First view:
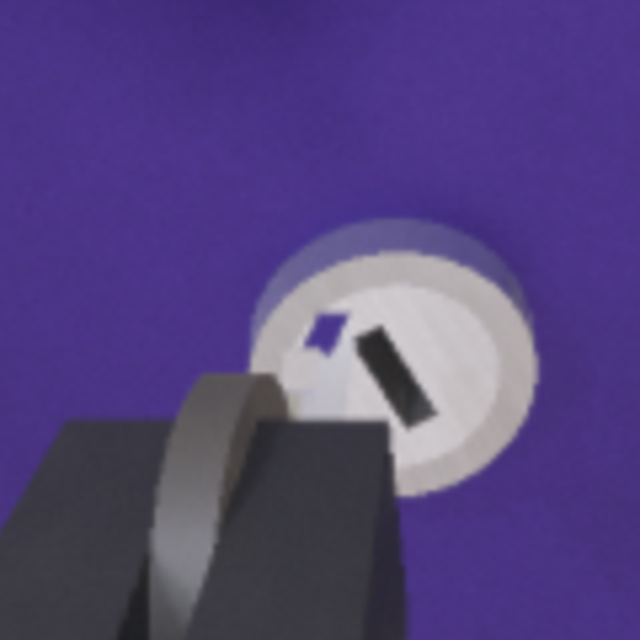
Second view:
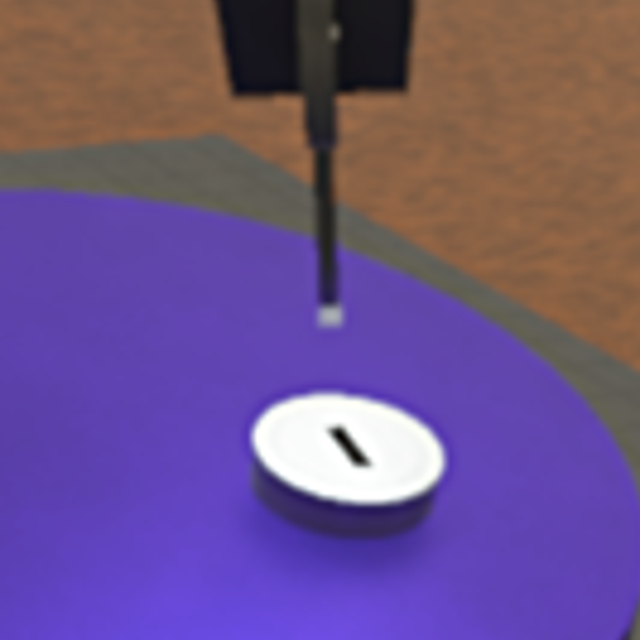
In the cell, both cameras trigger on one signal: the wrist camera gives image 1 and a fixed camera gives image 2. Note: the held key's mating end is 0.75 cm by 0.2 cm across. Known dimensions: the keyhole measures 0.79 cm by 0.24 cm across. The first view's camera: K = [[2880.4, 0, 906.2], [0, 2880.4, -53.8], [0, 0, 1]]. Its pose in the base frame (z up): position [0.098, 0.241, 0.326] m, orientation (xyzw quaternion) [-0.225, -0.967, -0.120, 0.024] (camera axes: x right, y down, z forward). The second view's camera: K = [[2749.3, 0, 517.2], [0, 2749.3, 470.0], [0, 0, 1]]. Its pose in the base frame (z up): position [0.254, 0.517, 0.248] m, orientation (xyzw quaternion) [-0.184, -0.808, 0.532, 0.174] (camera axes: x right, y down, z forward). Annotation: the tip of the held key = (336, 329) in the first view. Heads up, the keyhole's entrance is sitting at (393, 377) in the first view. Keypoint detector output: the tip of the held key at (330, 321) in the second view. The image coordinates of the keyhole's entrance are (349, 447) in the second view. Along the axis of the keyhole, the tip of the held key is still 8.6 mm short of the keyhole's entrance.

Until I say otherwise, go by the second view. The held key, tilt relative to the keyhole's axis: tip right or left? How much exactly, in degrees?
11° right
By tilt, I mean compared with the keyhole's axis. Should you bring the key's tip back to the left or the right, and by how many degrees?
The left, 11°
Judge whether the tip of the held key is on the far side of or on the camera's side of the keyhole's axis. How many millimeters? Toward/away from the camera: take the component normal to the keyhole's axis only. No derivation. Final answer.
8.6 mm to the far side
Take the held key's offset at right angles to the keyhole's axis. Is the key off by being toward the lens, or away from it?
Away from the lens, 8.6 mm.
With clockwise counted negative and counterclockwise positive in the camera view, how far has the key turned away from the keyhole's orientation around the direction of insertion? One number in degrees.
-25°
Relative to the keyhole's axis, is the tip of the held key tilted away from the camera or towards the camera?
towards
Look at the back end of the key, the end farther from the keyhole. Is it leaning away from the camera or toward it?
Away
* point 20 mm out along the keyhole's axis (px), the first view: (401, 557)
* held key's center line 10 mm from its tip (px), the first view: (303, 405)
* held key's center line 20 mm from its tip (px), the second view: (322, 127)
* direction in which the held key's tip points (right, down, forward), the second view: [0.01, 0.89, 0.46]
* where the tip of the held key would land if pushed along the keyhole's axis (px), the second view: (318, 395)
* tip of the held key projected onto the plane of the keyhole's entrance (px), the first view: (335, 260)
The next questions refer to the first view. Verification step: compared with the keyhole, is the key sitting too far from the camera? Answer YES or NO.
NO
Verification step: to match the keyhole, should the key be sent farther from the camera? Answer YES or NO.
YES
